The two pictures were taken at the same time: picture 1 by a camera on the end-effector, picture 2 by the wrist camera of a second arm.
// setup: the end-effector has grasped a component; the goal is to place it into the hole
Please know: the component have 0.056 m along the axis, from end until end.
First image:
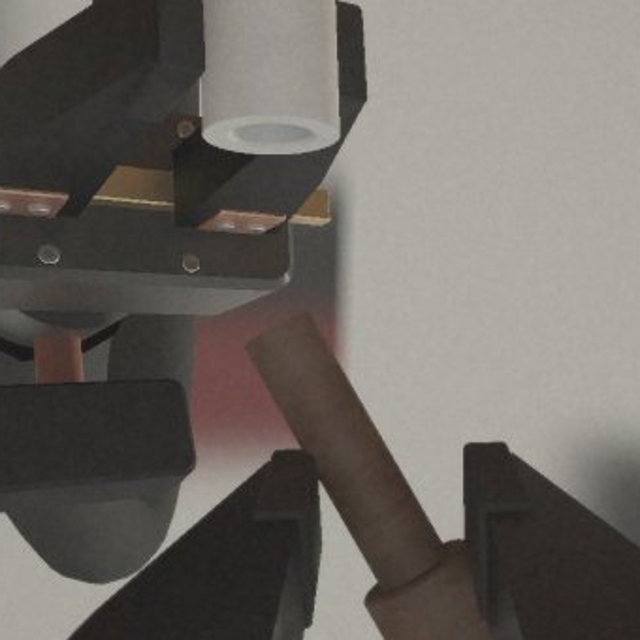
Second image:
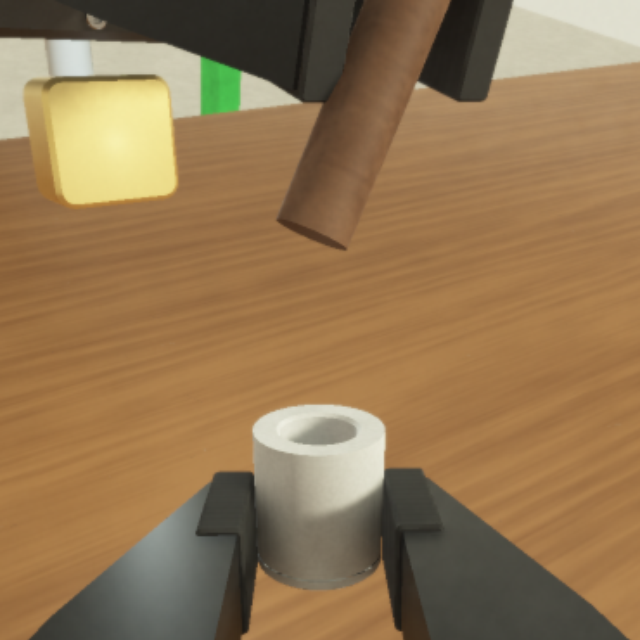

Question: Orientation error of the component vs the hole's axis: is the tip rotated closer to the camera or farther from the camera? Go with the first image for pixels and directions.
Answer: farther
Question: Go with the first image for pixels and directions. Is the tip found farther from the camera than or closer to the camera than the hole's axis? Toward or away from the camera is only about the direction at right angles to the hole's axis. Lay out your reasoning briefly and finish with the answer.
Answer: The first image: tip at (276, 329), hole at (272, 136)
The second image: tip at (311, 234), hole at (318, 428)
Let g be the gap along the axis, d the offset away from the first image's camera, and s the offset to the right in the first image
s ≈ -0.2 mm
In the first image it looks 28.8 mm out along the axis: 0.96 g + 0.28 d = 28.8
In the second image it looks 28.8 mm out along the axis: 0.92 g - 0.35 d + 0.16 s = 28.8
Solving: g = 30.6 mm, d = -2.0 mm
Answer: closer
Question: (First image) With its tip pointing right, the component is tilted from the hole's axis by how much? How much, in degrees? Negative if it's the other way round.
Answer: -28
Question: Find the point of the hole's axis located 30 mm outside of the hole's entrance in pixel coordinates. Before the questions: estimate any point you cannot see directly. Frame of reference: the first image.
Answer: (278, 327)
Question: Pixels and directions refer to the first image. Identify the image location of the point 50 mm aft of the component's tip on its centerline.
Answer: (439, 613)
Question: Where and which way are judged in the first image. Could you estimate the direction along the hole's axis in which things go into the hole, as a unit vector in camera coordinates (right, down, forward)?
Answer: [-0.04, -1.00, 0.03]
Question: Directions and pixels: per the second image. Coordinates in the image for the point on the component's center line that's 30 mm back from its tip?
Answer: (390, 41)
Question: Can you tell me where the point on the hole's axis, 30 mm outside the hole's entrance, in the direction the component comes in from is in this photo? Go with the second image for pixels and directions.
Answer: (317, 240)
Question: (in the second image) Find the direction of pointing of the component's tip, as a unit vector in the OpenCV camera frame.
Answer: [-0.39, 0.92, 0.09]
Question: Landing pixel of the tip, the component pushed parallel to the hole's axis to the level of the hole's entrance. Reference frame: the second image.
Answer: (312, 424)
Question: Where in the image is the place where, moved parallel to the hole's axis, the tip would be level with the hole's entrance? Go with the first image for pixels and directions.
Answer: (270, 133)
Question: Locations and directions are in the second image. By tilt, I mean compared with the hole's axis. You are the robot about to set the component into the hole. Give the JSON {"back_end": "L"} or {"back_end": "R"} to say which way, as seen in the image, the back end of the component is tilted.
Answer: {"back_end": "R"}
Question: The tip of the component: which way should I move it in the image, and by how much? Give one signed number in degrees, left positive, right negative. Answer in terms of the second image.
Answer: -23°
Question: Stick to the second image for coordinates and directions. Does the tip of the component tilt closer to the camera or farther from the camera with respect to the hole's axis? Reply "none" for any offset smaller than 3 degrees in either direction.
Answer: closer
